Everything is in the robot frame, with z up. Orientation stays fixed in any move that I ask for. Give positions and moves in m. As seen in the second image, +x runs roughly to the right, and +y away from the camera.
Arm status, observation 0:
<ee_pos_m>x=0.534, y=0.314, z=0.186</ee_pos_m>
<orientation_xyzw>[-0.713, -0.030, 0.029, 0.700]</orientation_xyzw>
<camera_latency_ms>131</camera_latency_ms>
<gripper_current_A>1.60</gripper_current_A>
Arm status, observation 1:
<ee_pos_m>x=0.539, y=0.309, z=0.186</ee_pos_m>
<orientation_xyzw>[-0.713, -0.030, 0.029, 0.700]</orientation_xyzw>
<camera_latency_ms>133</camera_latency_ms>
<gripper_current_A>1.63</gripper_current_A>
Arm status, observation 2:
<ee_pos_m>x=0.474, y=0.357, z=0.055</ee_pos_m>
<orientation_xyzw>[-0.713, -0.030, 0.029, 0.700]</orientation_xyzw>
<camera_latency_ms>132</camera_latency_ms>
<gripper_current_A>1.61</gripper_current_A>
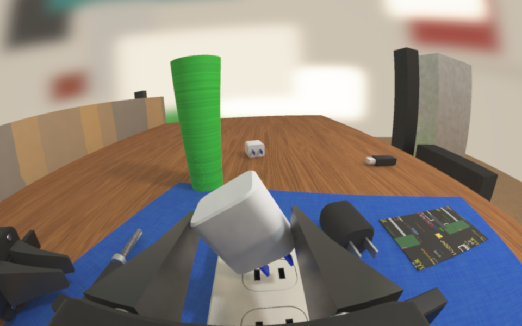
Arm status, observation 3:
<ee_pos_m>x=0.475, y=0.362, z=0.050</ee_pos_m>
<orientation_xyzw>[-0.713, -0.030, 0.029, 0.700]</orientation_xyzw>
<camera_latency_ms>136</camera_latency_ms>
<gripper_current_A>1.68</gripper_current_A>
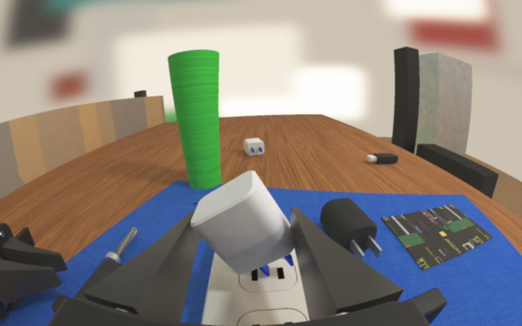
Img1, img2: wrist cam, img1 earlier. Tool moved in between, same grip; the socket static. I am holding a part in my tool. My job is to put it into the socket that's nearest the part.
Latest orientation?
[-0.713, -0.030, 0.029, 0.700]
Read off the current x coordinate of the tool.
0.475 m
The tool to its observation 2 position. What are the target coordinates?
x=0.474, y=0.357, z=0.055
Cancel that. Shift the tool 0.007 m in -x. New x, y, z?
x=0.468, y=0.362, z=0.050
